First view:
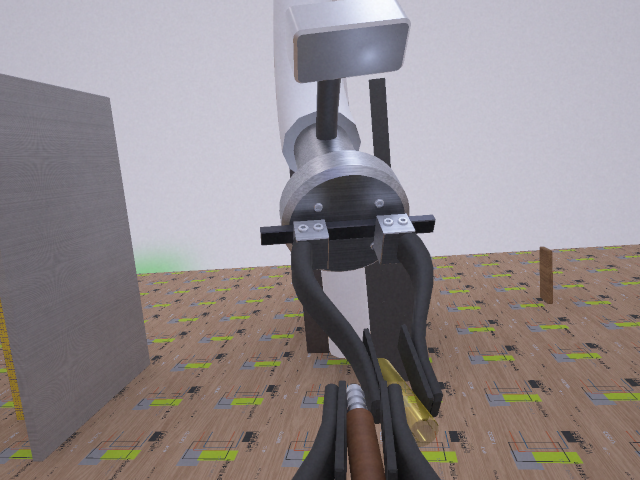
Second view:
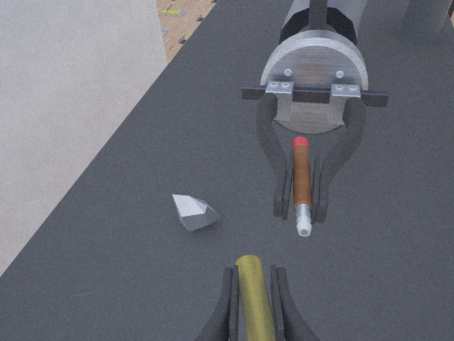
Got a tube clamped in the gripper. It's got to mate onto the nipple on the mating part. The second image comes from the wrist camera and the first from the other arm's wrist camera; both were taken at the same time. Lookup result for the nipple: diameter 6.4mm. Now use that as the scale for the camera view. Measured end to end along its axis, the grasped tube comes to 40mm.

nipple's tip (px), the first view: (354, 390)
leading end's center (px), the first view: (423, 433)
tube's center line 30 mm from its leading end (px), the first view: (388, 384)
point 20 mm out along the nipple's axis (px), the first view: (348, 358)
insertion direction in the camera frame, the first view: [0.01, 0.29, -0.96]
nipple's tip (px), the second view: (304, 232)
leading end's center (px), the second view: (247, 262)
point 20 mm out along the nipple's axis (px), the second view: (306, 273)
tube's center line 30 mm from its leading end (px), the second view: (259, 325)
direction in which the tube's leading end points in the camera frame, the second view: [-0.09, -0.59, 0.80]
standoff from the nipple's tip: 3 mm
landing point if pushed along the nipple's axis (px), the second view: (248, 258)
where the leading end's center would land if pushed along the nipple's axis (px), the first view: (425, 438)
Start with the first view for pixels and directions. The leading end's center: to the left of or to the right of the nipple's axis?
right
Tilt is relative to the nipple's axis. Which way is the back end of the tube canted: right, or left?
It's canted left.
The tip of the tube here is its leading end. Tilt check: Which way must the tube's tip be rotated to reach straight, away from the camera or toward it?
The tip must be rotated 4.1° toward the camera.
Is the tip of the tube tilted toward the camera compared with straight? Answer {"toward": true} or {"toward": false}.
{"toward": false}
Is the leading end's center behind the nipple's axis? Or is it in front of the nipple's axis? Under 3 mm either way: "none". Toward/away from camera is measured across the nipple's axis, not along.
behind
